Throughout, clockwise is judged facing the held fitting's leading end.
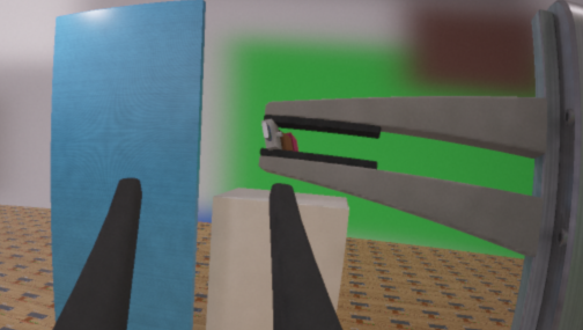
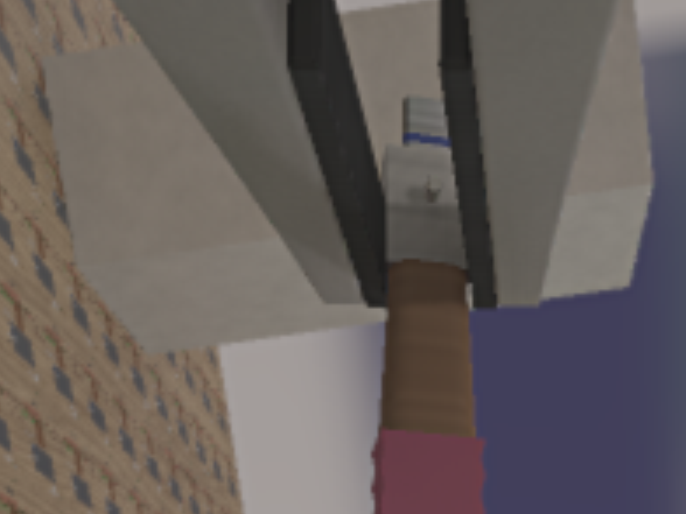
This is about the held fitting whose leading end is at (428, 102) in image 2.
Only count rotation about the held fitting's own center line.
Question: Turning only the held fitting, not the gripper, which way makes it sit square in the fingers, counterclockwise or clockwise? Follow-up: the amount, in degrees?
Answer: clockwise, 16°
